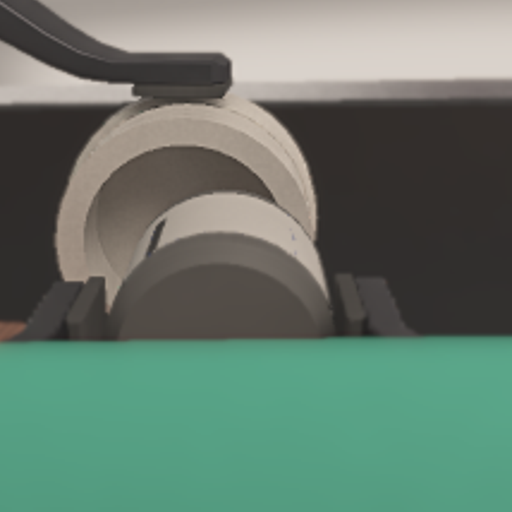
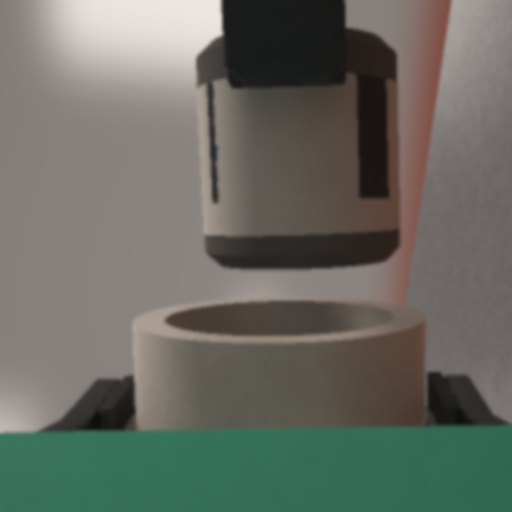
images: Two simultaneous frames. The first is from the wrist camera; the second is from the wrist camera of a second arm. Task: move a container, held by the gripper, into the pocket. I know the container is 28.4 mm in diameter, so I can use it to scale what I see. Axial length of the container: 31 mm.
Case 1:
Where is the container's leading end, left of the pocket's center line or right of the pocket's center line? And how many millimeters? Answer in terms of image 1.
Right, 7 mm
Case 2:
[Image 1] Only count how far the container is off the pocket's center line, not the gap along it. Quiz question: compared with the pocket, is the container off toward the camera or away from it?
Away from it
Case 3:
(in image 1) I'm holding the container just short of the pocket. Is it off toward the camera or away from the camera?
It's off away from the camera.
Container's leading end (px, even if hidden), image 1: (226, 278)
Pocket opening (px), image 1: (185, 245)
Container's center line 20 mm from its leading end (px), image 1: (222, 328)
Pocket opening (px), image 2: (281, 315)
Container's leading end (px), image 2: (303, 262)
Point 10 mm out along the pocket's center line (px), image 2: (279, 244)
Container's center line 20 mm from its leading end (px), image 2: (299, 123)
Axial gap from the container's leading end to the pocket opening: 7 mm
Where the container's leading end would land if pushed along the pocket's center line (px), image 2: (304, 308)
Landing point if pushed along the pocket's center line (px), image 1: (227, 263)
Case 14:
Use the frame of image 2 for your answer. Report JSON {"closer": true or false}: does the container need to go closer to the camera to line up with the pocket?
{"closer": true}
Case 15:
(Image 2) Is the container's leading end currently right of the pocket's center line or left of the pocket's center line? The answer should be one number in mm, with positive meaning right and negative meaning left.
3
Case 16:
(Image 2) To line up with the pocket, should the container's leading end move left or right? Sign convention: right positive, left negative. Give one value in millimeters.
-3
